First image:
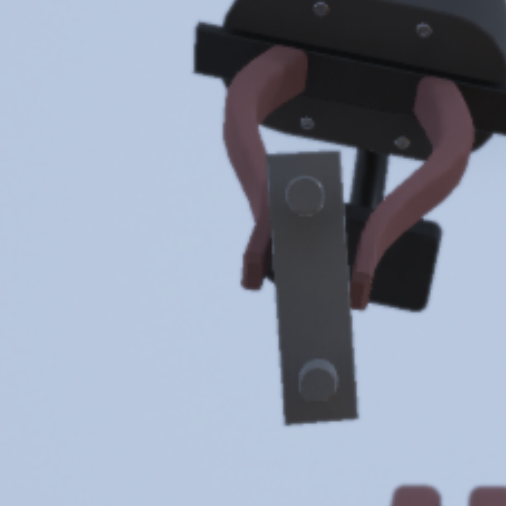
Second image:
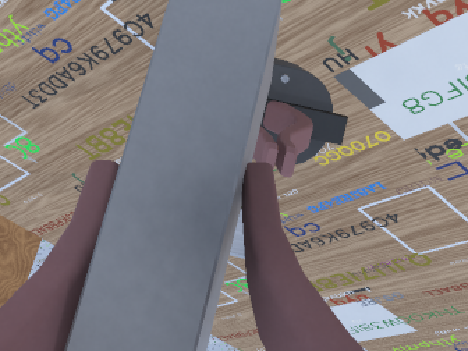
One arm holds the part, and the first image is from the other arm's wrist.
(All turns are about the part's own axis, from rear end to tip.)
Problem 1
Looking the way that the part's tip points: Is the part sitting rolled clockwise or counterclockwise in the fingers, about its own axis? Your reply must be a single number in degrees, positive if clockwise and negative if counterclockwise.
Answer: +15
